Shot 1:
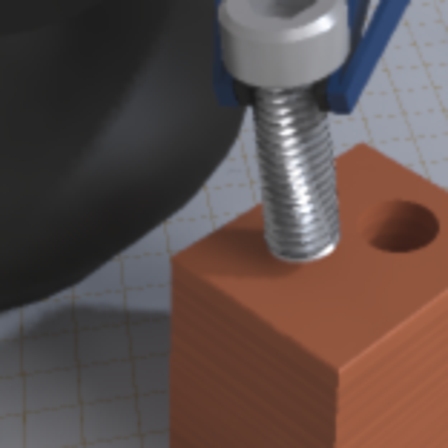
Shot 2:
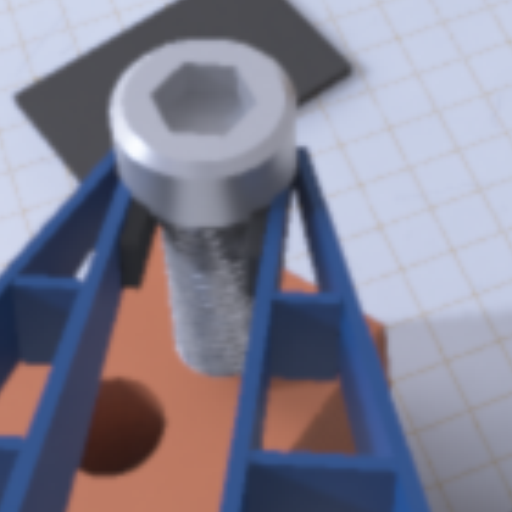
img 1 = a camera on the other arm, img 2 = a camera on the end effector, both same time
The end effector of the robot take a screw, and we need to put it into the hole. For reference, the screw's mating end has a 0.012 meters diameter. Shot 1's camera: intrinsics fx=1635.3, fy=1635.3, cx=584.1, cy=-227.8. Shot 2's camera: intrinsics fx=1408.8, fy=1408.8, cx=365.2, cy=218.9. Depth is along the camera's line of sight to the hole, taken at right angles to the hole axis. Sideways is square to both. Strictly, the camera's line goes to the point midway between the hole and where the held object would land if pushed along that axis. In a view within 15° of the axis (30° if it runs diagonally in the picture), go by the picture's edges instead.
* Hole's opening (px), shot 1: [398, 225]
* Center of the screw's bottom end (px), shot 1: [303, 239]
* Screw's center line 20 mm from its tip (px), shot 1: [294, 138]
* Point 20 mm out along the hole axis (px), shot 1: [405, 124]
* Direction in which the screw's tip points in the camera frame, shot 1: [-0.01, 0.90, 0.44]
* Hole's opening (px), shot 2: [111, 426]
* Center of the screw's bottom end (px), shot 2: [223, 339]
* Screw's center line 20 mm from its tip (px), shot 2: [215, 247]
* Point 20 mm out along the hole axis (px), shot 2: [75, 351]
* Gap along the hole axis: 3.3 mm
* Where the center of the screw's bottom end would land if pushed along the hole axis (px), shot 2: [226, 351]
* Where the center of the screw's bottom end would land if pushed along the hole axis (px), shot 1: [302, 255]

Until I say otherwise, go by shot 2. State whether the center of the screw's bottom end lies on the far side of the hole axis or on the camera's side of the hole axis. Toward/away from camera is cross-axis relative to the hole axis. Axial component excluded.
Far side

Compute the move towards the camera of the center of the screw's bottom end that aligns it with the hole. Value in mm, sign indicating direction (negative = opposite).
3.9

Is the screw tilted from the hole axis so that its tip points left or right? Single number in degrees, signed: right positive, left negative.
-6

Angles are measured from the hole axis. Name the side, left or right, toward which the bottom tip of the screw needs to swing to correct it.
right

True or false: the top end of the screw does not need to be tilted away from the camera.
True

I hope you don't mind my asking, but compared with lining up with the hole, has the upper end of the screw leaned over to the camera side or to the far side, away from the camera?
Far side
